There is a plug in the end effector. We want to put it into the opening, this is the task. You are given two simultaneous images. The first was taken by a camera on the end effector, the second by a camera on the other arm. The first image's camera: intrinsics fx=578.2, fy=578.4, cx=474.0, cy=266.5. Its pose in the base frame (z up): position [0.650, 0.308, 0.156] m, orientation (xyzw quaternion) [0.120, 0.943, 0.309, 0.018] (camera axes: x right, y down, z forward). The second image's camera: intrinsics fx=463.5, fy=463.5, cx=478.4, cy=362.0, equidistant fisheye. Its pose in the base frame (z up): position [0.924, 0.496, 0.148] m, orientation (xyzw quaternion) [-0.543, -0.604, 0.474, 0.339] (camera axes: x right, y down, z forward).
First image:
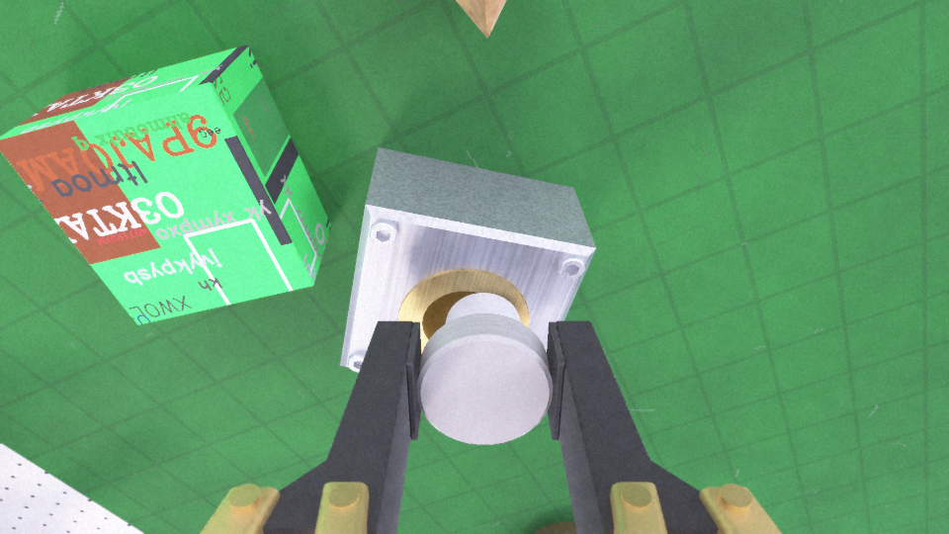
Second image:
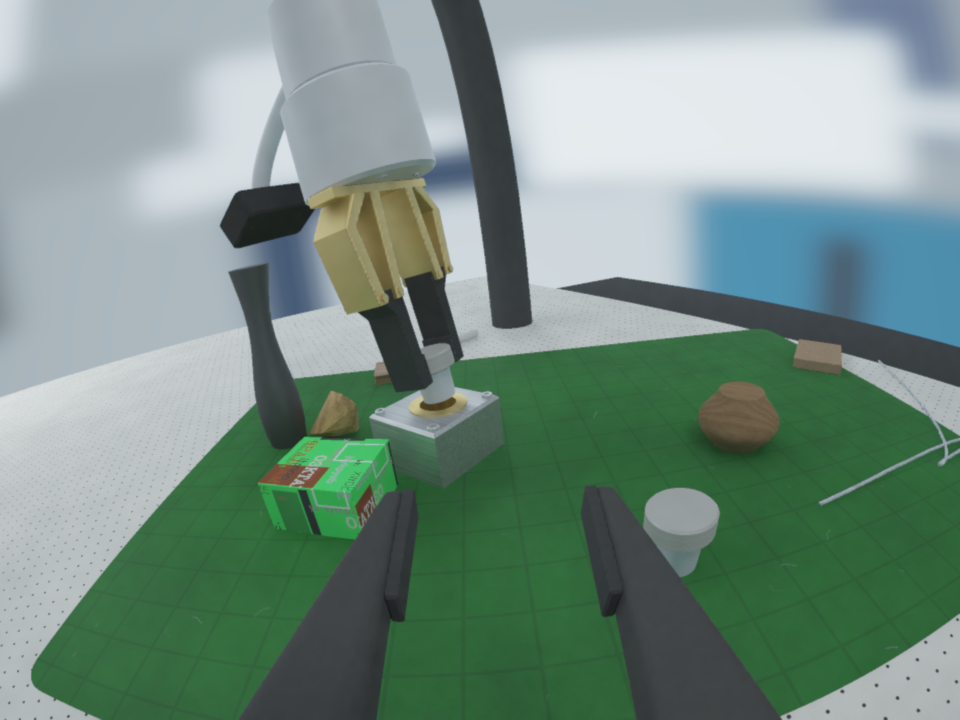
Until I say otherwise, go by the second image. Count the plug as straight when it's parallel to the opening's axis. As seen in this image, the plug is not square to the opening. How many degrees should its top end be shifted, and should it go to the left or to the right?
9.7 degrees, to the right
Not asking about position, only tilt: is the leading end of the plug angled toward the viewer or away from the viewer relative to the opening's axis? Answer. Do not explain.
Toward
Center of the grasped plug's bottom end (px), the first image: (483, 325)
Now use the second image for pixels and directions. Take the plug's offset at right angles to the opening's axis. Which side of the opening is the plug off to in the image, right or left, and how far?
Right, 2.0 mm
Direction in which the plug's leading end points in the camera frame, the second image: [0.28, 0.92, 0.28]
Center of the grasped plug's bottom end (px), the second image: (439, 396)
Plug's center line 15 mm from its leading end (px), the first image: (483, 357)
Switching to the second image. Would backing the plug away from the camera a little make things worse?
Yes
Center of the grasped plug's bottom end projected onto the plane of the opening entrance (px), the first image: (482, 320)
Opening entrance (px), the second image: (437, 402)
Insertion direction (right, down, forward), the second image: [0.11, 0.94, 0.32]
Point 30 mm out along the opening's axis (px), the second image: (430, 356)
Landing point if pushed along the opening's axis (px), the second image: (440, 399)
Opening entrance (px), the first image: (463, 323)
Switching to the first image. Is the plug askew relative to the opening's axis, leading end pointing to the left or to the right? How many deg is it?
Right, 1.8°
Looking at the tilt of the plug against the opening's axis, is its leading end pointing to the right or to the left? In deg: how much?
Right, 1.8°
